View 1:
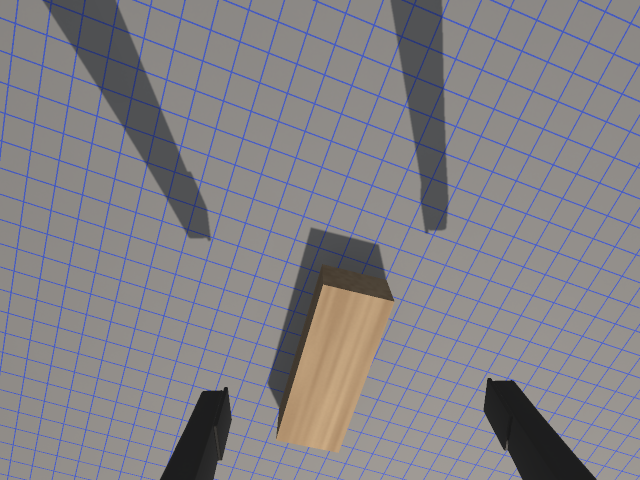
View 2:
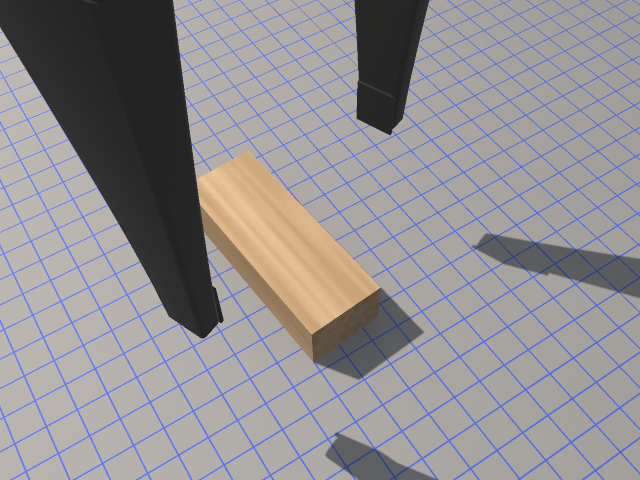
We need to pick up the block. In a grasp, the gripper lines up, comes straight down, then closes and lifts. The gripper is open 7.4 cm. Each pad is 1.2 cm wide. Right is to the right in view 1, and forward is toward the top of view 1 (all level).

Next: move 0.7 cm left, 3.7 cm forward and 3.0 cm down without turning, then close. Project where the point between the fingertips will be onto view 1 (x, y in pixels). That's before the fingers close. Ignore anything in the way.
[329, 244]

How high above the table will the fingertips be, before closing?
1.7 cm

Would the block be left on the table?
Yes.

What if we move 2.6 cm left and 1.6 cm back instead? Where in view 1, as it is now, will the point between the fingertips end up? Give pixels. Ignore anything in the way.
[269, 443]

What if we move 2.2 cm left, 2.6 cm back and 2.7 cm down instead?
[288, 406]

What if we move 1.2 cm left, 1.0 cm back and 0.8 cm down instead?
[317, 409]
